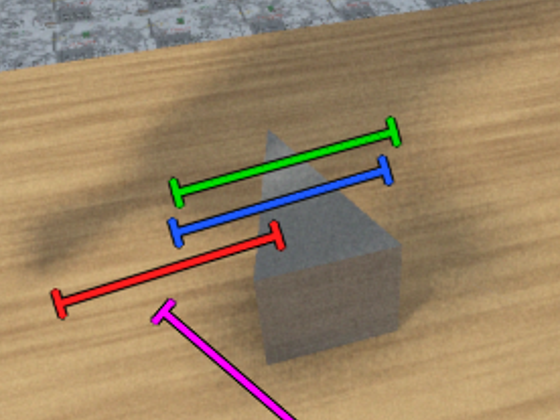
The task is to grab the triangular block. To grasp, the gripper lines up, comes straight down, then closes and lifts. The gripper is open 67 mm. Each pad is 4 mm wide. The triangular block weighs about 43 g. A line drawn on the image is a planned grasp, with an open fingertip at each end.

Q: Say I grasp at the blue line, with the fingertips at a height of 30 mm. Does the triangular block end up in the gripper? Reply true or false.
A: true
